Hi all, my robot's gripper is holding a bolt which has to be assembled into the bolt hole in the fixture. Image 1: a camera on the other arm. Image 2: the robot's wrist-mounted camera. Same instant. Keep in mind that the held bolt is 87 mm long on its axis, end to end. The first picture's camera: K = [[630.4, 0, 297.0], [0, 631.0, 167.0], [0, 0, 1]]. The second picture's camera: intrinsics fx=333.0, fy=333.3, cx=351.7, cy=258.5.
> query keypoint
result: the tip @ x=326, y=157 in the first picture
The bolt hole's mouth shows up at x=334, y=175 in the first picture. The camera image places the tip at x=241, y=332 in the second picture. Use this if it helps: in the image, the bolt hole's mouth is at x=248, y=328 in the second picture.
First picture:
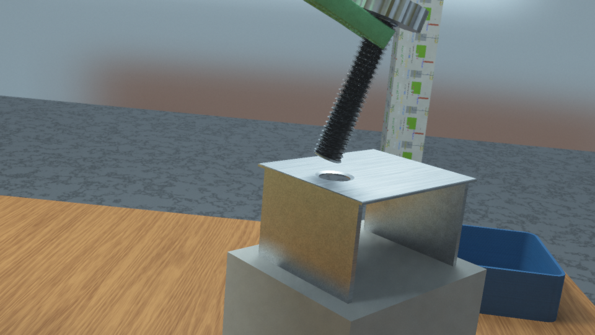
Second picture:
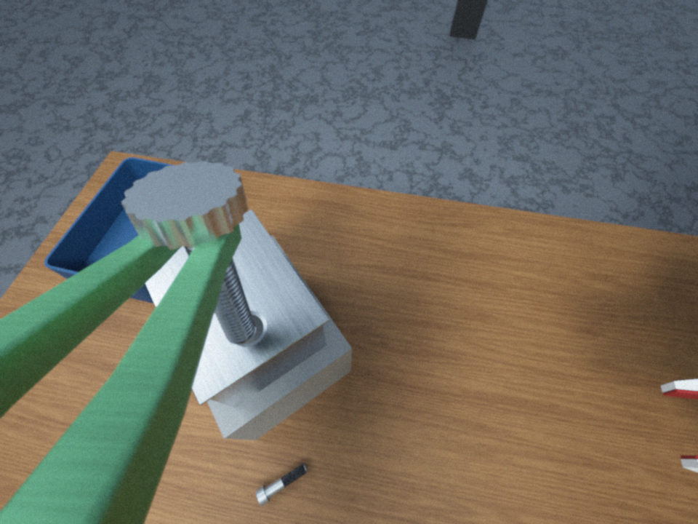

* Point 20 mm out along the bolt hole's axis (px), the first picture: x=338, y=138
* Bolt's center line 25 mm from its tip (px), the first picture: x=345, y=113
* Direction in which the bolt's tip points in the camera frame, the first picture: [-0.37, 0.91, 0.19]
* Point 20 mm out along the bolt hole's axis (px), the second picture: x=237, y=316
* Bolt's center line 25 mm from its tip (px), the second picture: x=229, y=301
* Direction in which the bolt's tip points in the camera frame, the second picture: [0.00, 0.72, 0.69]
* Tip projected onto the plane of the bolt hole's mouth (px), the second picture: x=246, y=337
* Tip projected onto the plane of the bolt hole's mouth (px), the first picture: x=325, y=175

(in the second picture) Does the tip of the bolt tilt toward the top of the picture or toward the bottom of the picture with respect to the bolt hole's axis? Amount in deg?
17° down

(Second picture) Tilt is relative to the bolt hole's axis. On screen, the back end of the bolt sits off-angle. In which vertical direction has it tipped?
Up

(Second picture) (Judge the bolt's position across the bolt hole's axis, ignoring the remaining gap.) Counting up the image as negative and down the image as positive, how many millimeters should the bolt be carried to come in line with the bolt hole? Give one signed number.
-5.1 mm

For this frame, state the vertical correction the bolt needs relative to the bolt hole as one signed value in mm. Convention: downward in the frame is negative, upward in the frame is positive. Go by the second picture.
+5.1 mm
